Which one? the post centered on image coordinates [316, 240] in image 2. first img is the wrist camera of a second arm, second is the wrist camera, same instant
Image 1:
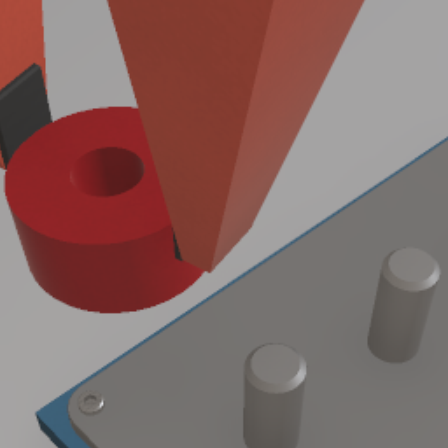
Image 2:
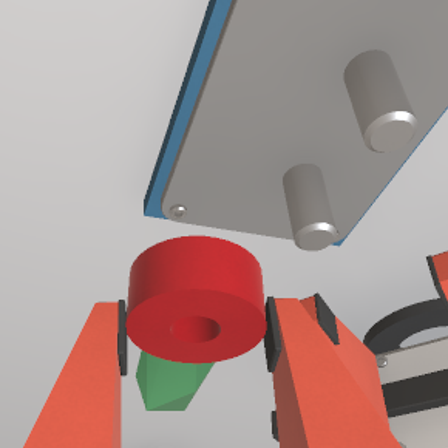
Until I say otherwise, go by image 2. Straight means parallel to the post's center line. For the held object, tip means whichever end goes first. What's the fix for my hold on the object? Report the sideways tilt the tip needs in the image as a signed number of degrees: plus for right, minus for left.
-3°

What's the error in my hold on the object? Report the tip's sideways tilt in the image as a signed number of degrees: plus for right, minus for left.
3°

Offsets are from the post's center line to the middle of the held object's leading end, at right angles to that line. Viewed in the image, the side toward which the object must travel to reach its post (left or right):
Right
